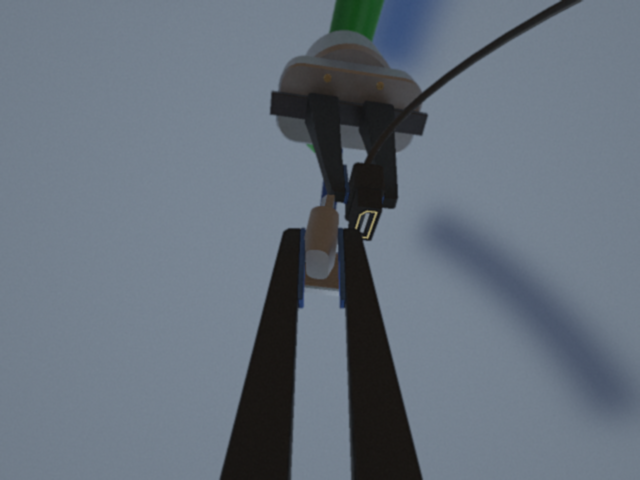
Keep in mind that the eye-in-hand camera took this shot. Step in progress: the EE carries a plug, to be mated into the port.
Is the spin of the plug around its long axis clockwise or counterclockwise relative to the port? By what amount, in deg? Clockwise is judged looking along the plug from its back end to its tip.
Counterclockwise, 8 deg
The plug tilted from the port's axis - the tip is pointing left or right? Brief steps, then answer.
Tip at (328, 208)
20 mm back along its center line: (319, 250)
If it were straight, that would be at (326, 251)
The difference has a component of 6.1 px left
At about 3.0 px/mm, that's 6.1 / 3.0 = 2.0 mm
Its back end leans asin(2.0 / 20) = 6° that way, so its tip points right
Answer: Right
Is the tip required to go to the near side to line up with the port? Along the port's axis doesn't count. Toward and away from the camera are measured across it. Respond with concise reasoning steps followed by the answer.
Tip at (328, 208), port at (364, 224)
Gap along the axis ≈ 2.5 mm
Pushed straight in, it lands at (328, 203)
Its miss has a component of 21.1 px to the near side
Scale that way ≈ 1.81 px/mm
Offset = 21.1 / 1.81 = 11.7 mm
Answer: No
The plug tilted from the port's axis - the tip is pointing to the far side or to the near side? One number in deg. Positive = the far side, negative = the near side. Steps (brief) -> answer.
Tip at (328, 208)
20 mm back along its center line: (319, 250)
If it were straight, that would be at (326, 251)
The difference has a component of 0.8 px to the near side
At about 1.84 px/mm, that's 0.8 / 1.84 = 0.4 mm
Its back end leans asin(0.4 / 20) = 1° that way, so its tip points to the far side
Answer: +1
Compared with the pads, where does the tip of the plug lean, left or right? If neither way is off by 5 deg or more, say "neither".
Right
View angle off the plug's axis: 46 deg
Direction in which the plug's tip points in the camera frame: [0.15, -0.76, 0.64]
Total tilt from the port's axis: 6 deg
